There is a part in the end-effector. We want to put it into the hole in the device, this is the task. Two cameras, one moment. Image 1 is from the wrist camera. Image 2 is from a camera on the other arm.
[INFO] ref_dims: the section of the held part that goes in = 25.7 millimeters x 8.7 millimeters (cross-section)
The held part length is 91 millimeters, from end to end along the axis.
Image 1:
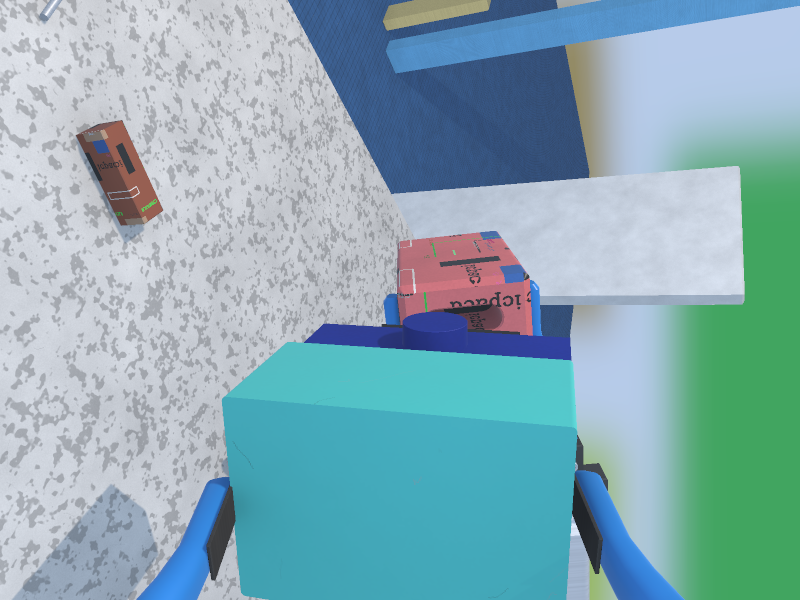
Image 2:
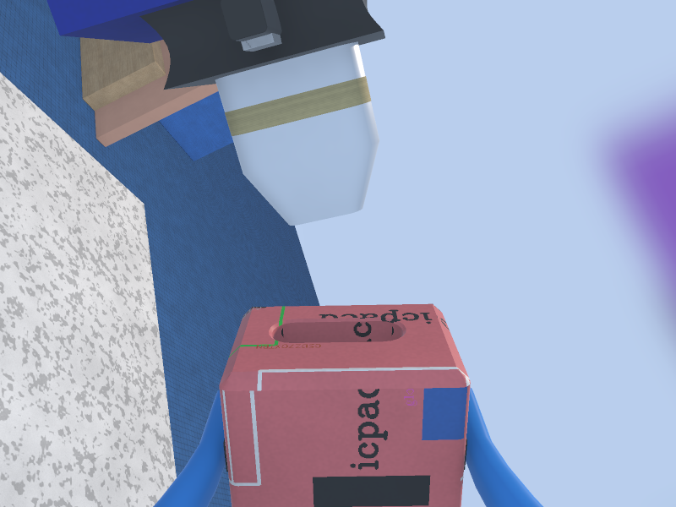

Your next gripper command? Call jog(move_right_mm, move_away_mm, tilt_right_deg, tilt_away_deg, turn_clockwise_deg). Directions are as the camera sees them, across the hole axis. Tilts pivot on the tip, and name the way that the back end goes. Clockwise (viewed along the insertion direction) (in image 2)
jog(1.8, -2.0, 13, -3, -5)
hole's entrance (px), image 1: x=463, y=320
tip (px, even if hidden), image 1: x=463, y=340
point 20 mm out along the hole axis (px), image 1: x=469, y=342
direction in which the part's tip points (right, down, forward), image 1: [0.23, -0.28, 0.93]
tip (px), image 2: x=325, y=215
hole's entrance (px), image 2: x=337, y=329
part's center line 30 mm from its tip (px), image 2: x=282, y=50
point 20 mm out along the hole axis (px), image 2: x=335, y=233
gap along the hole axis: 23 mm
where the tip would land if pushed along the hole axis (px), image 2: x=328, y=325
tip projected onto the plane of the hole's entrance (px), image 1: x=457, y=315
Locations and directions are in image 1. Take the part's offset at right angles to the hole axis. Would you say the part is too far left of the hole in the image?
Yes
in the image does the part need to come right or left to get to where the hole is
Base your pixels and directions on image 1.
right
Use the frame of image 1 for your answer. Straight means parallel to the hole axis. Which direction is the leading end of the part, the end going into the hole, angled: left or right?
right
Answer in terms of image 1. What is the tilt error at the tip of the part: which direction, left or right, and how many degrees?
Right, 12.2°
